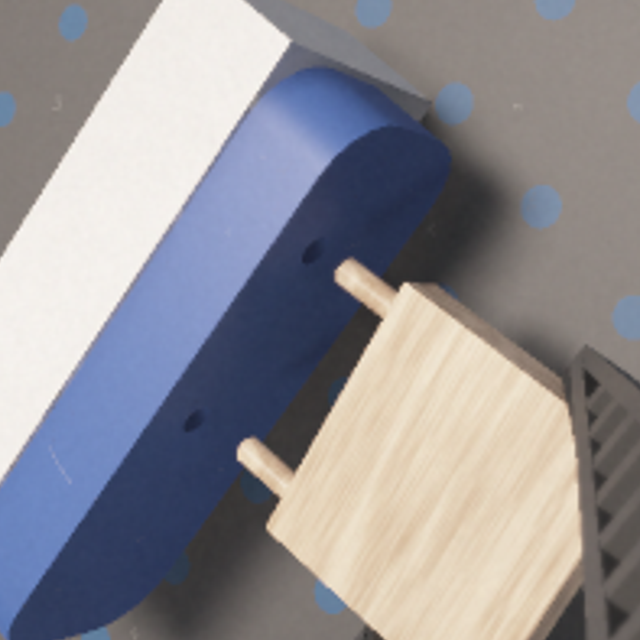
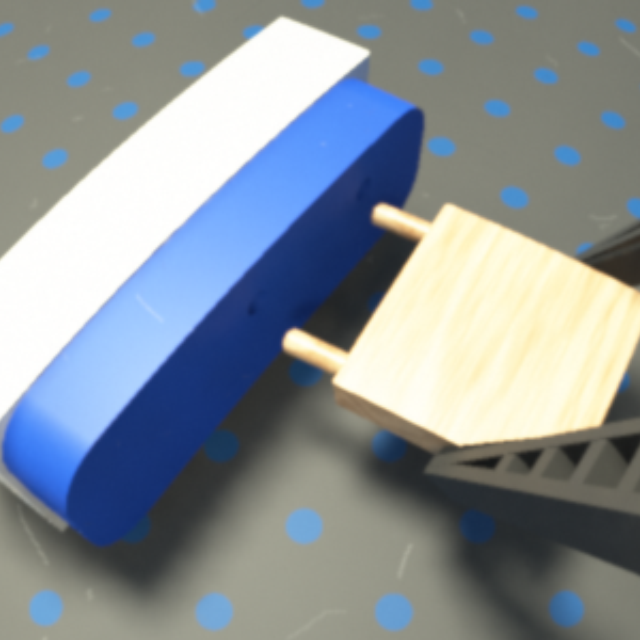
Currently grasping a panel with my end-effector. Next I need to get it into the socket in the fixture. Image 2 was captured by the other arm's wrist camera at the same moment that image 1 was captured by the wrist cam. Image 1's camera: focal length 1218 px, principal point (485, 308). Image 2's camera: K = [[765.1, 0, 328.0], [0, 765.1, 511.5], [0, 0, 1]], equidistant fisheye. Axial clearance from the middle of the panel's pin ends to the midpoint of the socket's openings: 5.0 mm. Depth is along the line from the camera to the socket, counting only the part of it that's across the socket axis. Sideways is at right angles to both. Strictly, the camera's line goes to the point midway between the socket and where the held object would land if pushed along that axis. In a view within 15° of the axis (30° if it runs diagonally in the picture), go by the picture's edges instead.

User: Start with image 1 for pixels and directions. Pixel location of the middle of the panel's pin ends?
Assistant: (293, 359)

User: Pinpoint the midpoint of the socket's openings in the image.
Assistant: (254, 337)

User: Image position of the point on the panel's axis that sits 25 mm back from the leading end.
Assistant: (406, 454)

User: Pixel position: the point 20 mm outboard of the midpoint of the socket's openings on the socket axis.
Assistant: (340, 422)

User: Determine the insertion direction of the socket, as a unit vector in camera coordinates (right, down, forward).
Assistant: [-0.70, -0.63, 0.34]

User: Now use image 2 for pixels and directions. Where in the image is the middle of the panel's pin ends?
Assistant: (333, 272)

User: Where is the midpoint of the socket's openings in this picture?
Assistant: (312, 242)

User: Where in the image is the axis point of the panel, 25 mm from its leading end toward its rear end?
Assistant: (452, 326)

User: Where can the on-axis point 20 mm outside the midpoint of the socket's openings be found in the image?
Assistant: (403, 293)

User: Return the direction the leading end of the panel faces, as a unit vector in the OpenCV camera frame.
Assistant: [-0.87, -0.46, 0.19]

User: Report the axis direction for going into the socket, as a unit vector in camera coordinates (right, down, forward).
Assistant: [-0.81, -0.55, 0.18]

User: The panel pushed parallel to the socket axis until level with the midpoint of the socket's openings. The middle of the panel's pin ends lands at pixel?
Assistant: (312, 260)

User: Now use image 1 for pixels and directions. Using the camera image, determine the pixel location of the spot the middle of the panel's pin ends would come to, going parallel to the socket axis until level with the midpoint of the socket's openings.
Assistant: (272, 339)

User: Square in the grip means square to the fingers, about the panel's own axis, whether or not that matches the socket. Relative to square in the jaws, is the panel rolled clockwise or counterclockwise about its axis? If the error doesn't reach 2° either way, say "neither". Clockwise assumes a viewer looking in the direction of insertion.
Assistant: counterclockwise

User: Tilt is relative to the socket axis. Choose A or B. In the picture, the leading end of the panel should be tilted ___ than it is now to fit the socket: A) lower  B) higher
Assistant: B

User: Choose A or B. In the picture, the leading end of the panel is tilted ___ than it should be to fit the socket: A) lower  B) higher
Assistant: A

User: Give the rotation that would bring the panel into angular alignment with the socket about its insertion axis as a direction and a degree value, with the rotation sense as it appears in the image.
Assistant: clockwise 3 deg

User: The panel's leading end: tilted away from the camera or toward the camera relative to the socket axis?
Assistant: away

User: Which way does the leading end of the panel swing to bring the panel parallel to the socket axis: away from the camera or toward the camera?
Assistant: toward

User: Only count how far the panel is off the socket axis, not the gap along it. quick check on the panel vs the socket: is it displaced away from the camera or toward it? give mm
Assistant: away from the camera, 5.0 mm

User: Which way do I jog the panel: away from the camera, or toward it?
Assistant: toward
